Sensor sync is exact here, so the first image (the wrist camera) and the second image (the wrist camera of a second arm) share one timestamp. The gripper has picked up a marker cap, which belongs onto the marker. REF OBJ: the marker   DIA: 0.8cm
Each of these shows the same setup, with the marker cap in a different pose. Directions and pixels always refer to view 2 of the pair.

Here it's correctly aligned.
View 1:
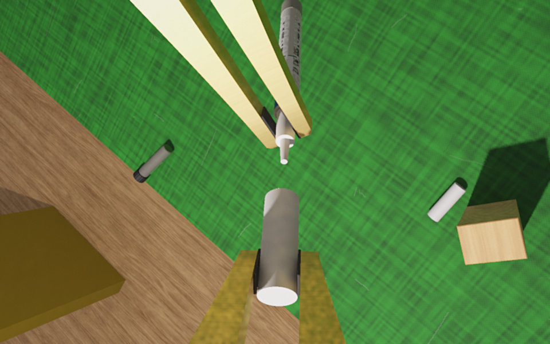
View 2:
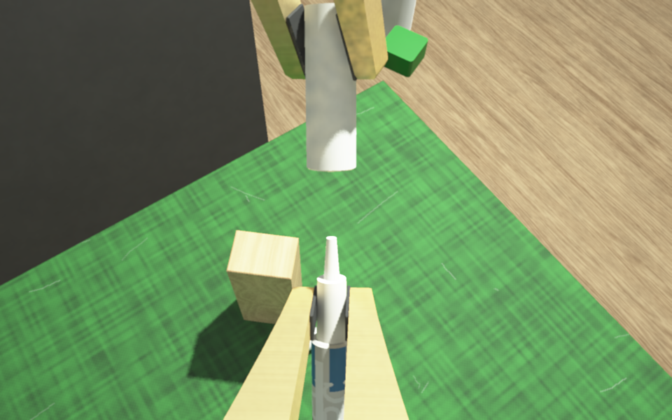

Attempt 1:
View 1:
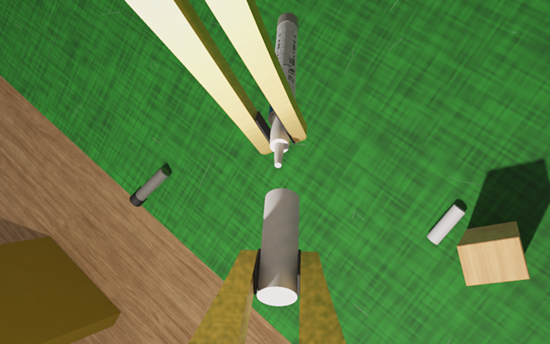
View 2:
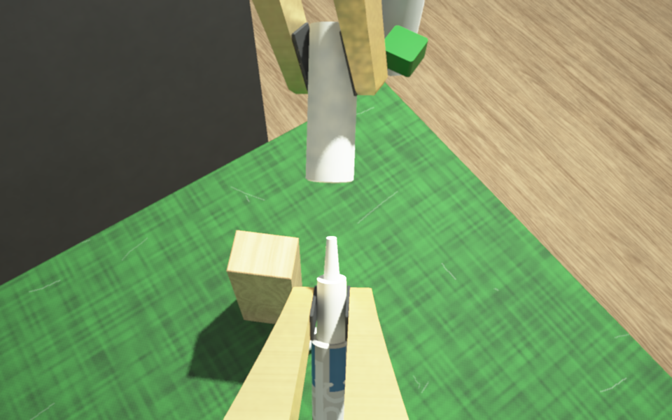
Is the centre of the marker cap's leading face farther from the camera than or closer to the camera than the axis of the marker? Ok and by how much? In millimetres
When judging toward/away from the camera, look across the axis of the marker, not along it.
Farther, 3.4 mm
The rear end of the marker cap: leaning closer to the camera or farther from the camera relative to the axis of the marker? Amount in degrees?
Farther, 3.4°
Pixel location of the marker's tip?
(331, 237)

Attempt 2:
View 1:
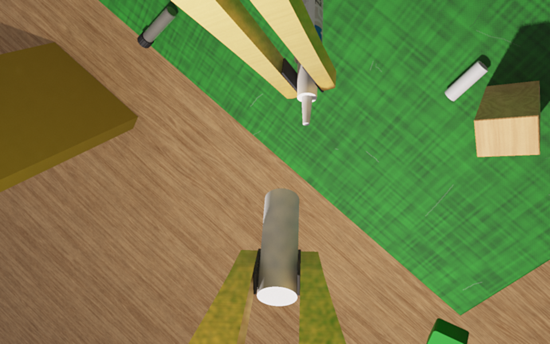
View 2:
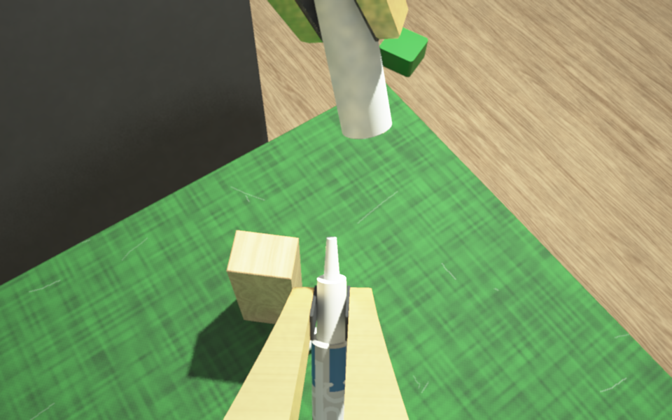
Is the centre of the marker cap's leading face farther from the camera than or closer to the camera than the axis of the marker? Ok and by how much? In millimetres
Closer, 0.3 mm
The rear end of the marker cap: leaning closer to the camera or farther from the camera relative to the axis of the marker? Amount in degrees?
Closer, 18.6°
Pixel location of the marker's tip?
(331, 237)

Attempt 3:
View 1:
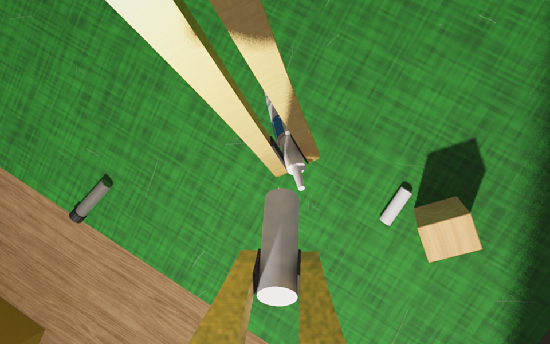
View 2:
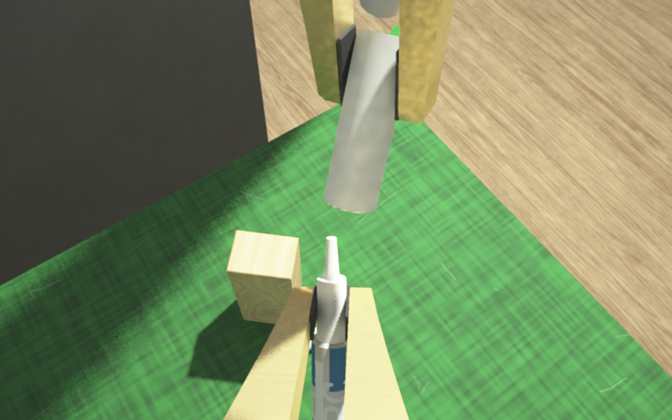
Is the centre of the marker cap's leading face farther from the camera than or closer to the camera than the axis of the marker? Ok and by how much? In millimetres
Closer, 12.2 mm
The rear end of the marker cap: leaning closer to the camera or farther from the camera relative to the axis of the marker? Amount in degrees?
Closer, 4.0°
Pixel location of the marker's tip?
(331, 237)

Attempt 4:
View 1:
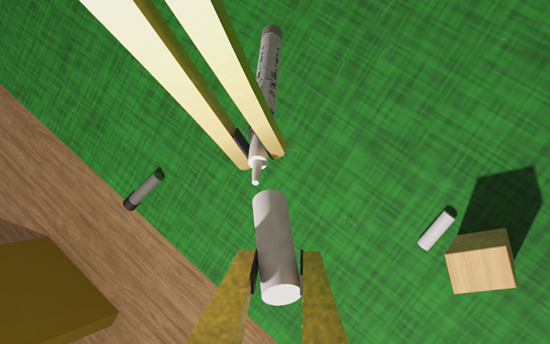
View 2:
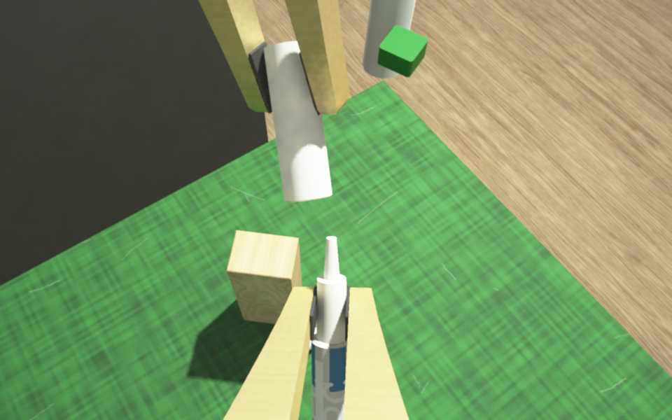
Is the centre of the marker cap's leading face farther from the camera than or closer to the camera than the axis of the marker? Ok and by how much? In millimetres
Farther, 2.0 mm
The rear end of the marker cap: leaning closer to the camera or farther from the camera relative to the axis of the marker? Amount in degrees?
Farther, 6.4°
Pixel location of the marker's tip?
(331, 237)

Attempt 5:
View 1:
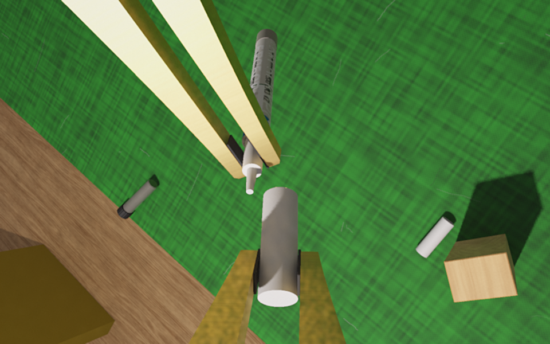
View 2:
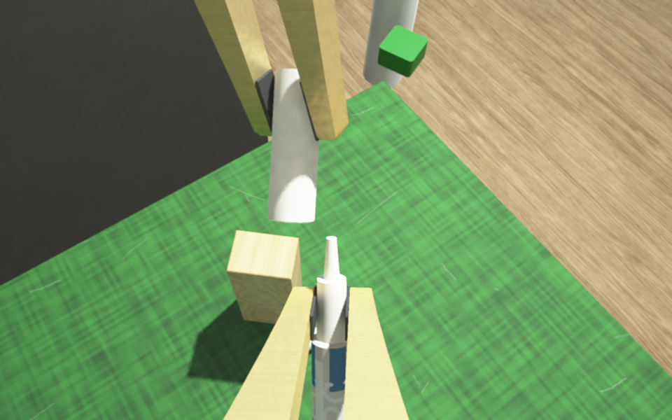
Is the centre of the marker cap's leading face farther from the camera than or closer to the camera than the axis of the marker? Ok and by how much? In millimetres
Farther, 4.8 mm
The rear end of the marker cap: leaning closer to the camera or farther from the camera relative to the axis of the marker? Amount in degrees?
Farther, 7.2°
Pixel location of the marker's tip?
(331, 237)
